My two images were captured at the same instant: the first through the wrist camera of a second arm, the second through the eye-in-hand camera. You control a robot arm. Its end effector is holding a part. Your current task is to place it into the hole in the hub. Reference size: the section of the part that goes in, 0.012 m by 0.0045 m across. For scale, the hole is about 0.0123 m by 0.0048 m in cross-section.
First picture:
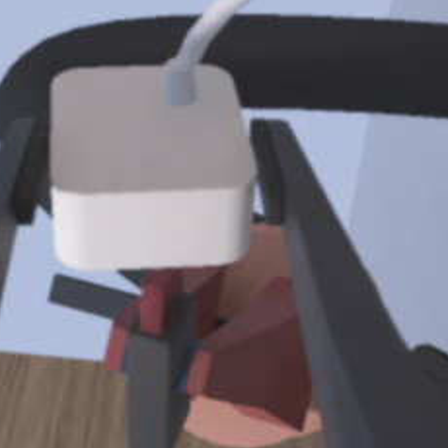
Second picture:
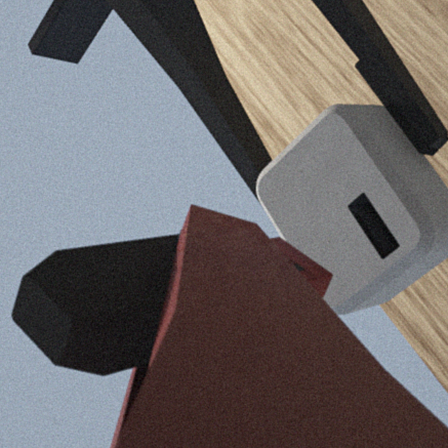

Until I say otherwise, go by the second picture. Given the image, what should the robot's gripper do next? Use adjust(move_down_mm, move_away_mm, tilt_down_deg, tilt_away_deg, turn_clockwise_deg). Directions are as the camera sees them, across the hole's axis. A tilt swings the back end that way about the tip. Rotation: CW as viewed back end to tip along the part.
adjust(-4.7, 0.6, 0, 0, 26)
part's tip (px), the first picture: [163, 267]
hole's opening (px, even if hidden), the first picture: [176, 175]
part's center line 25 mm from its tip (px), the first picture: [160, 358]
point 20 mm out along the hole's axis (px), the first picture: [173, 263]
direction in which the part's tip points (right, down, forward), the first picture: [0.01, -0.82, -0.57]
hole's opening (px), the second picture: [372, 225]
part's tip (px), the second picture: [301, 266]
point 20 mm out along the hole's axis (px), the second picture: [310, 235]
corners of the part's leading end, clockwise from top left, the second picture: [279, 235], [334, 274], [324, 298], [270, 258]
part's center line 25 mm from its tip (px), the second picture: [198, 287]
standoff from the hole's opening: 25.0 mm
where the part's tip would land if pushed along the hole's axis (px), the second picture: [381, 250]
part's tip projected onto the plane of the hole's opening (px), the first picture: [165, 160]

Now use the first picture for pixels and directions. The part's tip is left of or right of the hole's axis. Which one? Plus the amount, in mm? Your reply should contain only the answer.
1.9 mm left

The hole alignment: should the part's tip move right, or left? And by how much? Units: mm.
1.9 mm right
